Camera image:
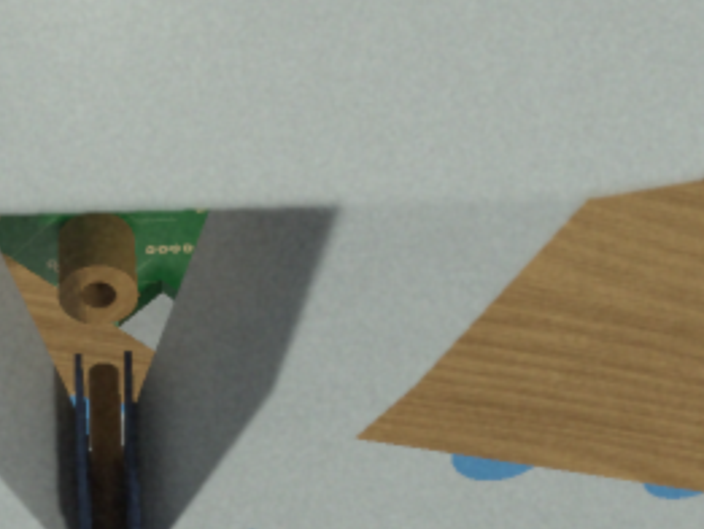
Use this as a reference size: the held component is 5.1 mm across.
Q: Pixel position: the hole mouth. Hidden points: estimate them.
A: [98, 296]
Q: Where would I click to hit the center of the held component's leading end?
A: [103, 372]
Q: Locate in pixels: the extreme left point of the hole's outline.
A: [80, 296]
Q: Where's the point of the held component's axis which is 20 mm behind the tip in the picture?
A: [107, 470]
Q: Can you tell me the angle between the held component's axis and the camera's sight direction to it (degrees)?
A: 46
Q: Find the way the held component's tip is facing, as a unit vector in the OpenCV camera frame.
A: [-0.08, -0.75, 0.66]
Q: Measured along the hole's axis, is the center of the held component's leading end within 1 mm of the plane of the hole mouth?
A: no
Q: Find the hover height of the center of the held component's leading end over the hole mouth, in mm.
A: 9
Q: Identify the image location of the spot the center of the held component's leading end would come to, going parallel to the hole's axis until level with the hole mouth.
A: [102, 333]
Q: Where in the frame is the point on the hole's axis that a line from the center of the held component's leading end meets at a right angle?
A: [99, 334]
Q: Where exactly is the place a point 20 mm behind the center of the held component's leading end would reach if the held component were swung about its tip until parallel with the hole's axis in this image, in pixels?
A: [107, 470]
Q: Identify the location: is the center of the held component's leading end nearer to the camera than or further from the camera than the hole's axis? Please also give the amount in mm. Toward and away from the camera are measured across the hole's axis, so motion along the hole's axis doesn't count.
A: 8 mm further
